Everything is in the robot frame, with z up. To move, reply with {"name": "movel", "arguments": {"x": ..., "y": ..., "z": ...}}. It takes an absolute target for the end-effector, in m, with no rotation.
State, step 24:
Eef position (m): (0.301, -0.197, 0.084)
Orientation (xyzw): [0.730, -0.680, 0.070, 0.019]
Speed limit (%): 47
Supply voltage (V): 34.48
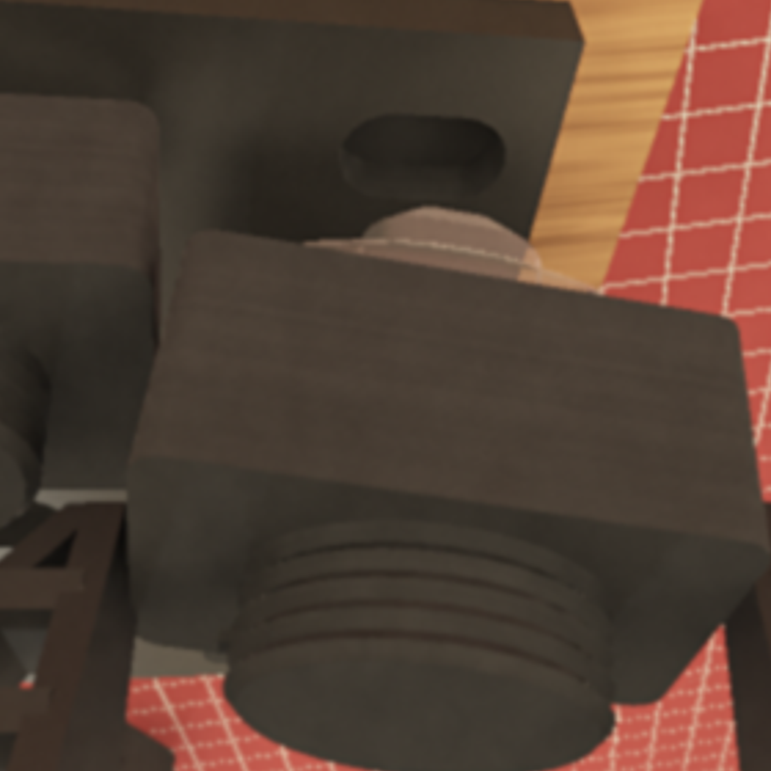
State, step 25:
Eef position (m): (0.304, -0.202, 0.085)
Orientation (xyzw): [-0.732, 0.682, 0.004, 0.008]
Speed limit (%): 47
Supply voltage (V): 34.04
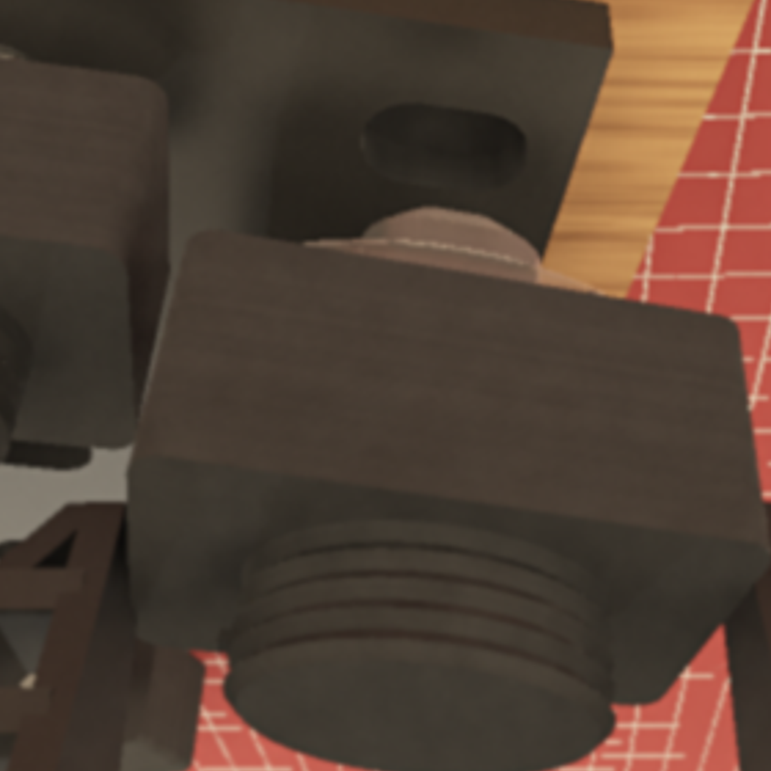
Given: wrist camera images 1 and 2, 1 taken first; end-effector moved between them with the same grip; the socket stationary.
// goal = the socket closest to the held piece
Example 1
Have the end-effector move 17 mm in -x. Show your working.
Now at (0.304, -0.202, 0.085)
Move by (-0.017, 0.000, 0.000)
x: 0.304 - 0.017 = 0.287
y: -0.202 + 0.000 = -0.202
z: 0.085 + 0.000 = 0.085
Answer: {"name": "movel", "arguments": {"x": 0.287, "y": -0.202, "z": 0.085}}
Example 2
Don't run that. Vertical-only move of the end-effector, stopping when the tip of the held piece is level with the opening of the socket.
{"name": "movel", "arguments": {"x": 0.304, "y": -0.202, "z": 0.068}}
